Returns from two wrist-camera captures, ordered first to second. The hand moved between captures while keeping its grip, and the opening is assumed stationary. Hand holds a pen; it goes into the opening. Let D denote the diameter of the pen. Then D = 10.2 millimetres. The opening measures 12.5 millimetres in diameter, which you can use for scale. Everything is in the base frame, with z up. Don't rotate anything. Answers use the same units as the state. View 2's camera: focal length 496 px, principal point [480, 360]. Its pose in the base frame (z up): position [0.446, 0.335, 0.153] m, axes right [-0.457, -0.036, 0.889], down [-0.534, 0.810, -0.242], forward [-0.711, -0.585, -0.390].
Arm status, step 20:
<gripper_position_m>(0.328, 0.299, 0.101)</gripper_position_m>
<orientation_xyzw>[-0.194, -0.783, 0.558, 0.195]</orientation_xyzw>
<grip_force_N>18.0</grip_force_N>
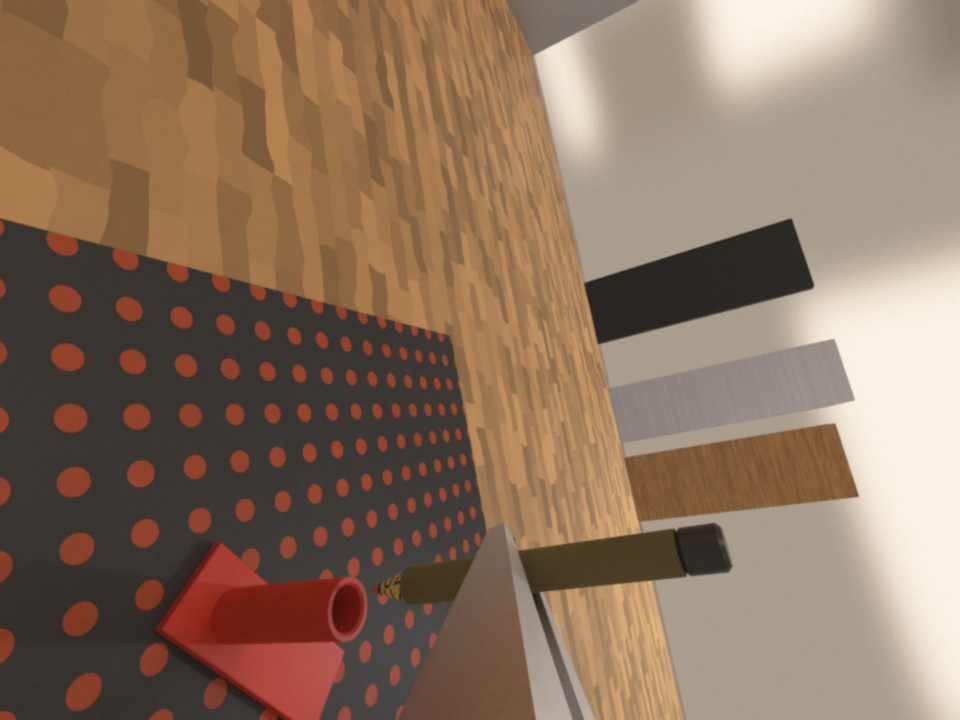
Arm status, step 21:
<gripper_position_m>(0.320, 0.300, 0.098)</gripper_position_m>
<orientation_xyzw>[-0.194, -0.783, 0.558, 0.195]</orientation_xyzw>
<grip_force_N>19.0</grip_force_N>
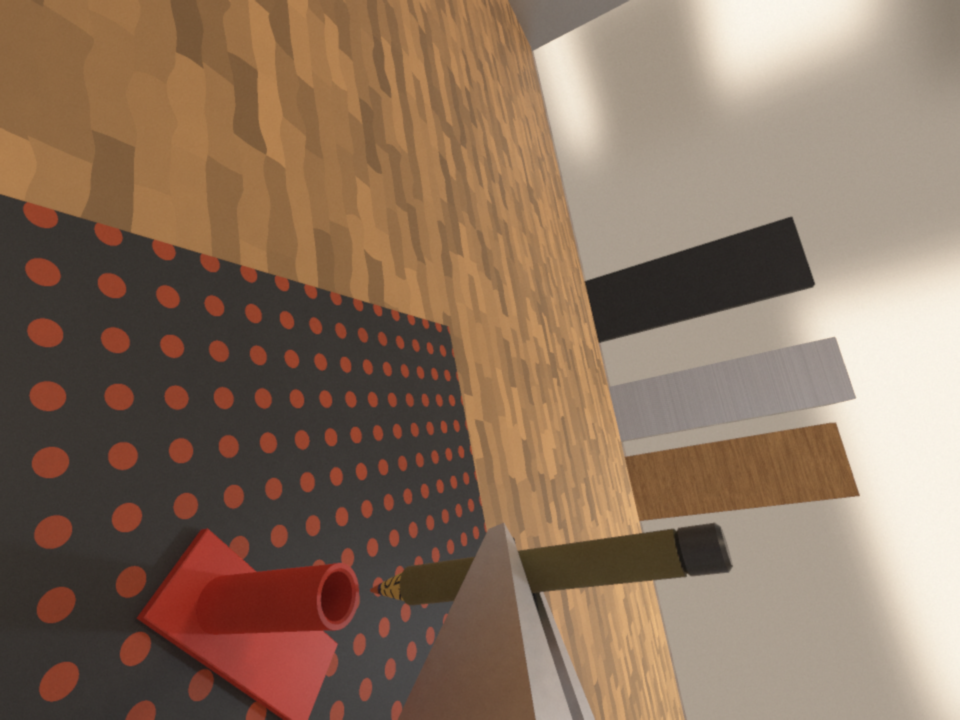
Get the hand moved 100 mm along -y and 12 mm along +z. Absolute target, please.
(0.320, 0.200, 0.110)

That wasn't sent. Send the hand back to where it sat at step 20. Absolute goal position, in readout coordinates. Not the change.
(0.328, 0.299, 0.101)
